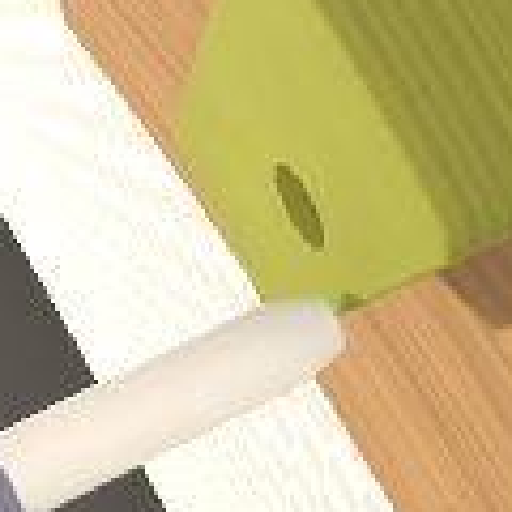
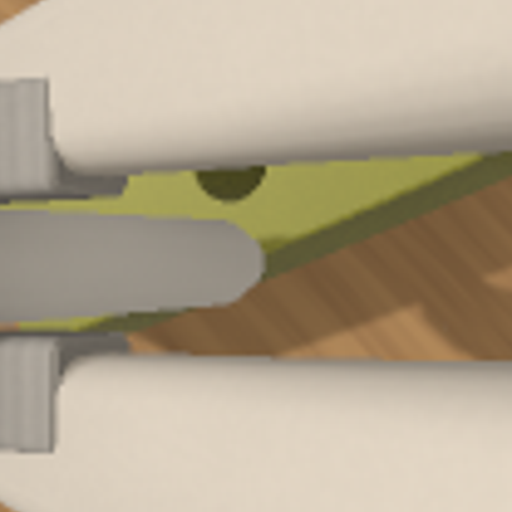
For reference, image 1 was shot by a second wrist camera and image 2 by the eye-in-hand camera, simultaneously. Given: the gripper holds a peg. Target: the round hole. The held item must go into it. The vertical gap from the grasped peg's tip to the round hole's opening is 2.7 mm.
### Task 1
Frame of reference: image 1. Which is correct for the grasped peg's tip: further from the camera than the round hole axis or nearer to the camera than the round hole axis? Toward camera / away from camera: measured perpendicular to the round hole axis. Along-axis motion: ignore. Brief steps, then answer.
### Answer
Image 1: tip at (329, 322), round hole at (299, 207)
Image 2: tip at (239, 262), round hole at (229, 160)
Let g be the gap along the axis, d the offset away from image 1's camera, and s the offset downward in image 1
s ≈ 13.5 mm
In image 1 it looks 2.9 mm out along the axis: 0.96 g + 0.29 d - 0.02 s = 2.9
In image 2 it looks -2.9 mm out along the axis: 0.45 g + 0.8 d - 0.4 s = -2.9
Solving: g = 2.8 mm, d = 1.5 mm
Answer: further
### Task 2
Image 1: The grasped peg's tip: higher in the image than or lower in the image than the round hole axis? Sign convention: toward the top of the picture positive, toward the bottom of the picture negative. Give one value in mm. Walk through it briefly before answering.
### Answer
Tip at (329, 322), round hole at (299, 207)
Gap along the axis ≈ 2.7 mm
Pushed straight in, it lands at (348, 313)
Its miss has a component of 116.8 px toward the bottom of the picture
Scale that way ≈ 8.62 px/mm
Offset = 116.8 / 8.62 = 13.5 mm
Answer: -13.5
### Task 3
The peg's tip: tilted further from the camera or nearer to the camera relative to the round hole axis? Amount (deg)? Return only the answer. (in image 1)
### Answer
1 degree further
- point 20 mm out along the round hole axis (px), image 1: (149, 279)
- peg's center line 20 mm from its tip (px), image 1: (180, 394)
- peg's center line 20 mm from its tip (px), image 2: (164, 263)
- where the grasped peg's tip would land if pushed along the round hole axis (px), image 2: (248, 261)
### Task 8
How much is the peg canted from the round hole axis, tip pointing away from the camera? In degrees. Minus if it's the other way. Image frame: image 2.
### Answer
1
